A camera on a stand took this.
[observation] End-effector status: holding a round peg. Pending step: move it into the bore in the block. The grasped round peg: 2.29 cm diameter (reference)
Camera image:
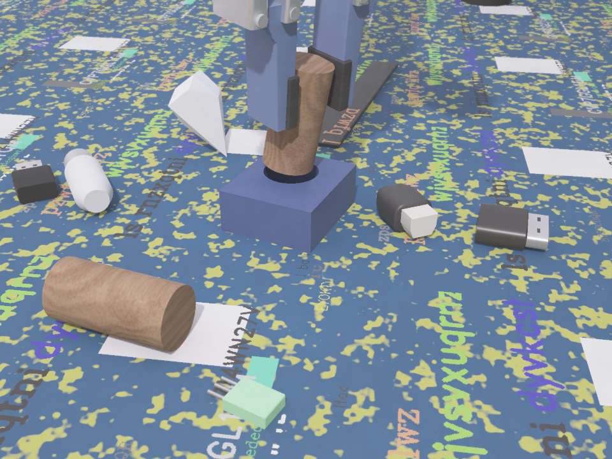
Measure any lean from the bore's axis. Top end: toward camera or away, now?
toward
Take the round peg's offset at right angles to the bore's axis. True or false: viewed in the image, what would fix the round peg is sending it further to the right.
True
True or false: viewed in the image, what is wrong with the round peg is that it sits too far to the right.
False
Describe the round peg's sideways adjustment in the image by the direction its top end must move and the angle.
Left, 9.8°
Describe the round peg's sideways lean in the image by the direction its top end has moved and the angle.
Right, 9.8°
